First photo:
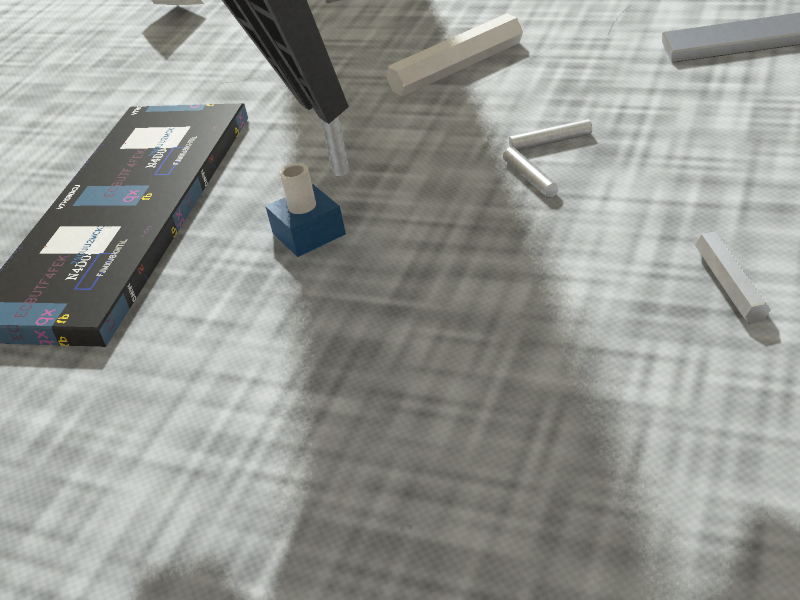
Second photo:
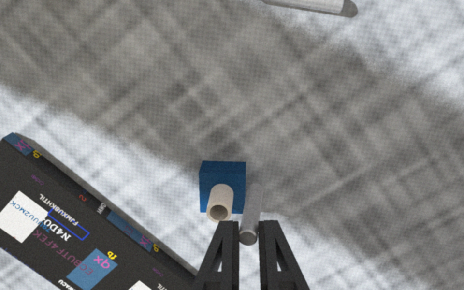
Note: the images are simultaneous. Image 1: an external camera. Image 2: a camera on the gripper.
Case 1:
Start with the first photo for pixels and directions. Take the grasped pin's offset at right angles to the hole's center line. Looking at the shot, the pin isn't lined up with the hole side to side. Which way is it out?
Right
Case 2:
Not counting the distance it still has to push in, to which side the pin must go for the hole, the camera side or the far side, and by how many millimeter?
To the far side, 7.9 mm.
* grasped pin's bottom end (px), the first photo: (341, 173)
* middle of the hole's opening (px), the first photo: (293, 171)
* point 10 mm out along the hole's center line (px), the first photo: (286, 142)
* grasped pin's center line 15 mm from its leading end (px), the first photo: (331, 127)
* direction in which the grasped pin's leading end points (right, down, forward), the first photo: [0.16, 0.82, 0.55]
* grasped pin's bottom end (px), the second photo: (255, 189)
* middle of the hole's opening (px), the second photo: (218, 212)
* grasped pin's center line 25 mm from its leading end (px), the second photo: (248, 232)
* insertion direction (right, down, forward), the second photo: [0.06, -0.39, 0.92]
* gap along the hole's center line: 0.3 mm
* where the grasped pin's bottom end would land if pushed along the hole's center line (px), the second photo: (255, 189)
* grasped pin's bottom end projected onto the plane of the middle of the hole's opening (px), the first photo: (341, 174)
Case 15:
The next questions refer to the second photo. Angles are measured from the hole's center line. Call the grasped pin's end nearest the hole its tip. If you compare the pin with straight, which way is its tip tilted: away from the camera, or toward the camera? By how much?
Away from the camera, 2 degrees
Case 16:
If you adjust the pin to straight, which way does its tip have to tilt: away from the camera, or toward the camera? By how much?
Toward the camera, 2 degrees
